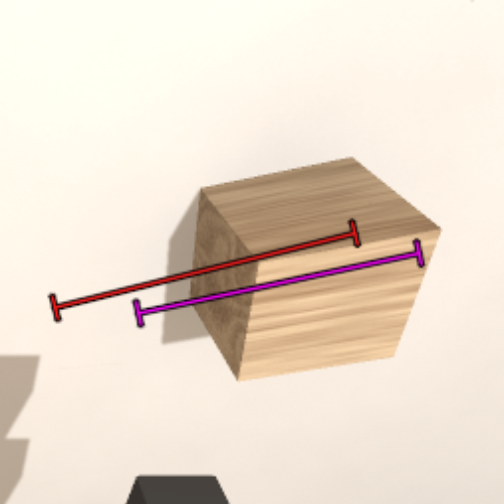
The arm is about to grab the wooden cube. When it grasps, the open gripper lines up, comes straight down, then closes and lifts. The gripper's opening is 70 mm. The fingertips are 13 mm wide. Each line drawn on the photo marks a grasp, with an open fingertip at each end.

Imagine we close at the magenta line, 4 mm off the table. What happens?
It's held firmly, and lifts cleanly.
